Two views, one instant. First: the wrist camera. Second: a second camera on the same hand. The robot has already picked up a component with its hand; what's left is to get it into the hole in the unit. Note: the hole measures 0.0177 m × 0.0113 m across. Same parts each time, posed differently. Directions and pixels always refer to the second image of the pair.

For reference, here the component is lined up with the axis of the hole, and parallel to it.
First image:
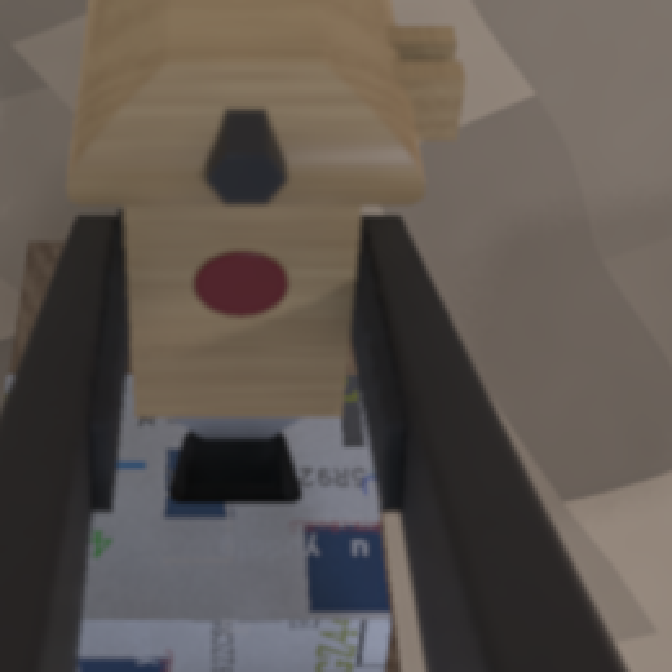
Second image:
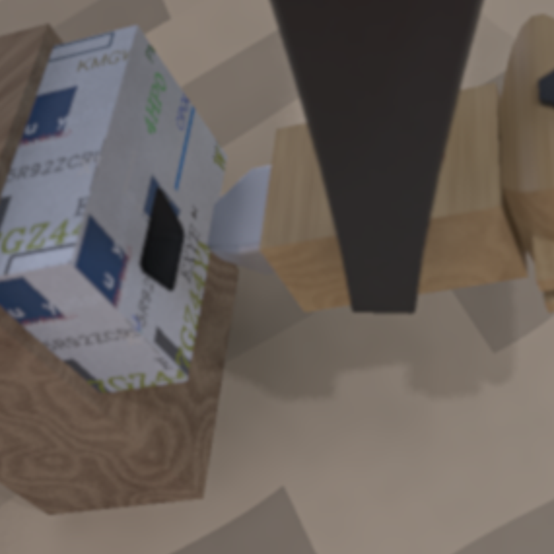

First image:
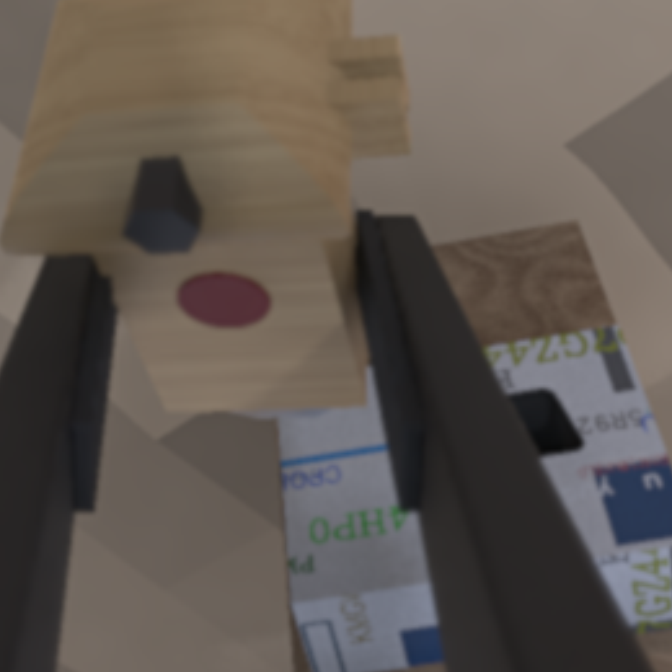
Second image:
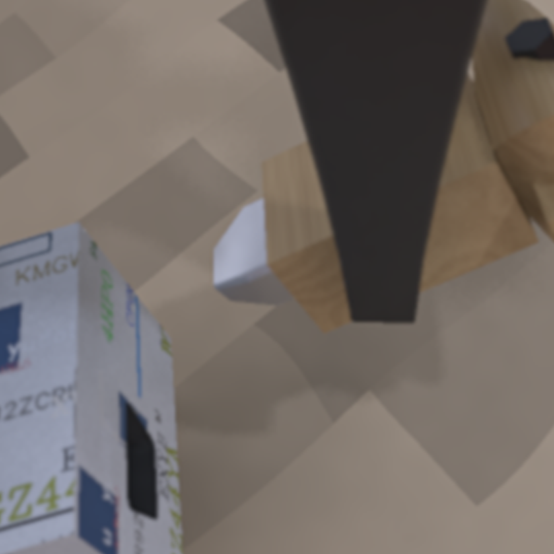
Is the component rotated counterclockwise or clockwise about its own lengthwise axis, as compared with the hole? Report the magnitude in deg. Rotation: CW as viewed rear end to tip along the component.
Clockwise, 9°

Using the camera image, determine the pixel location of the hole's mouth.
[142, 466]

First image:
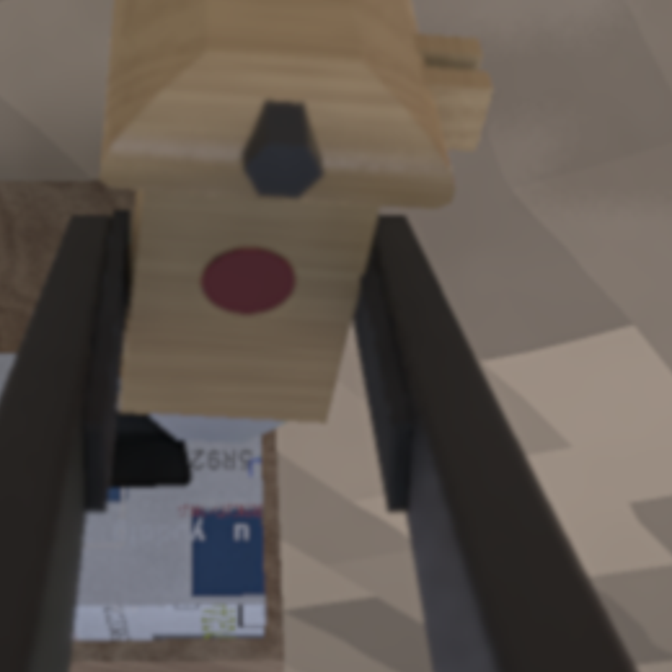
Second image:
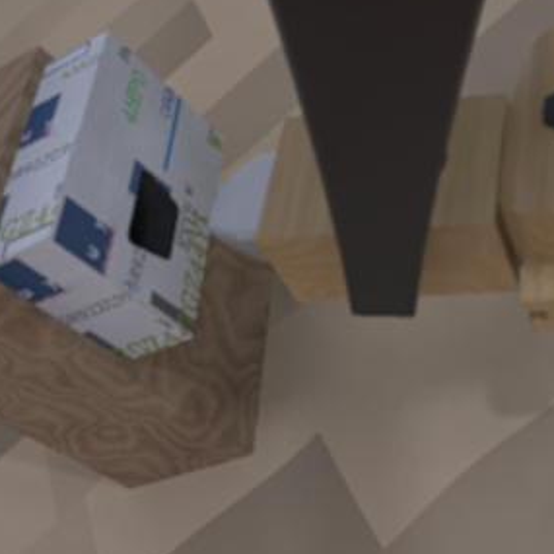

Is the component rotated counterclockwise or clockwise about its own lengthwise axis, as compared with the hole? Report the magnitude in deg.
0°

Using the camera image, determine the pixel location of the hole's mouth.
[155, 218]

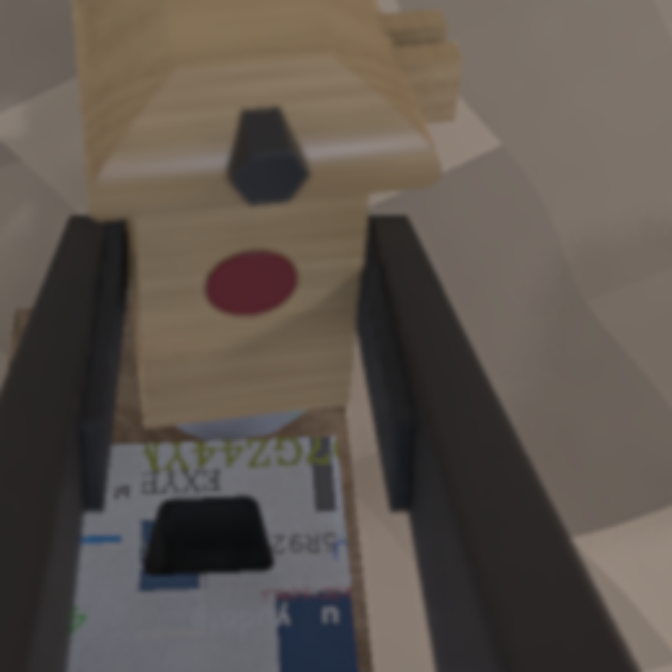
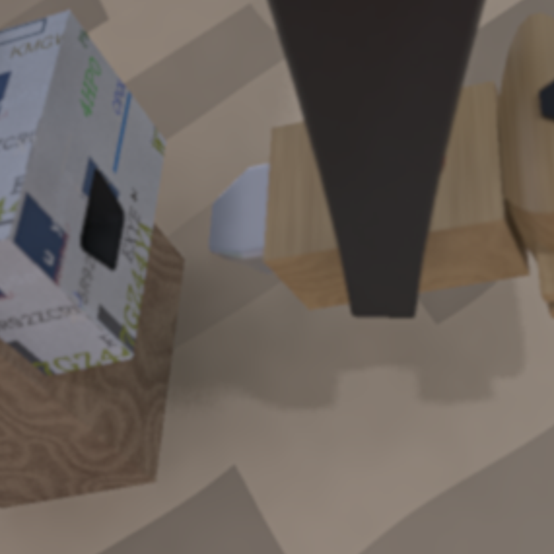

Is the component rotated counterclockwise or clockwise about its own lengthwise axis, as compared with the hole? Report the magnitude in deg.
Counterclockwise, 7°

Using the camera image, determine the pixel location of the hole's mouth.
[104, 223]

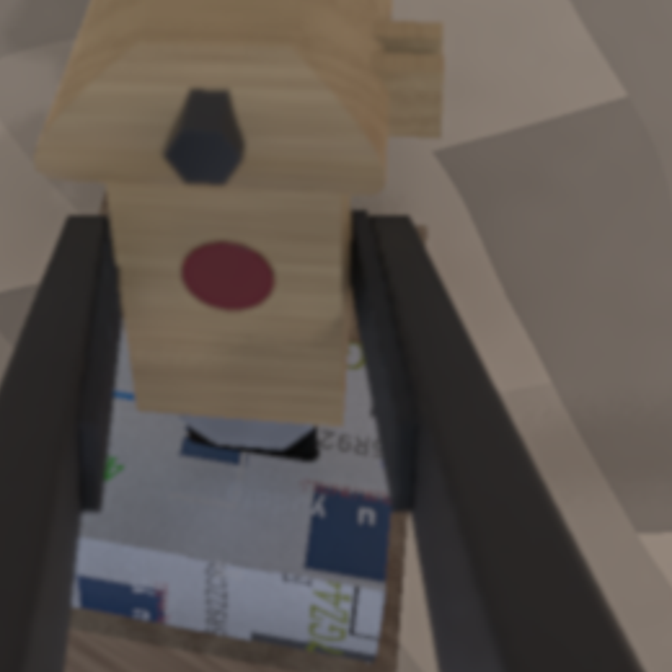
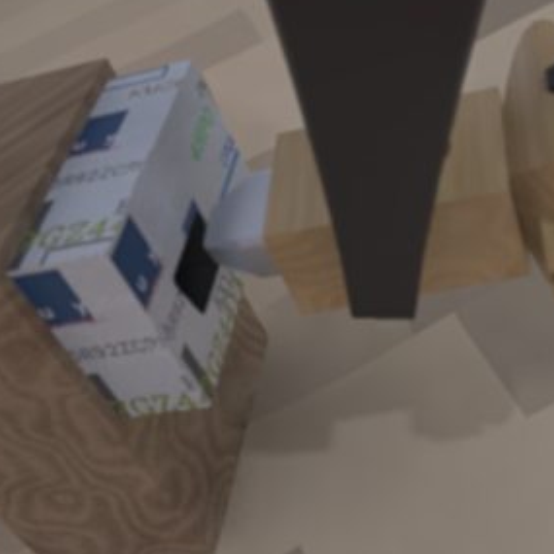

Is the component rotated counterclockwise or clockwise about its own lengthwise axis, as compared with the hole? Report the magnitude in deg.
Counterclockwise, 3°

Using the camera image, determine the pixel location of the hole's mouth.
[199, 266]
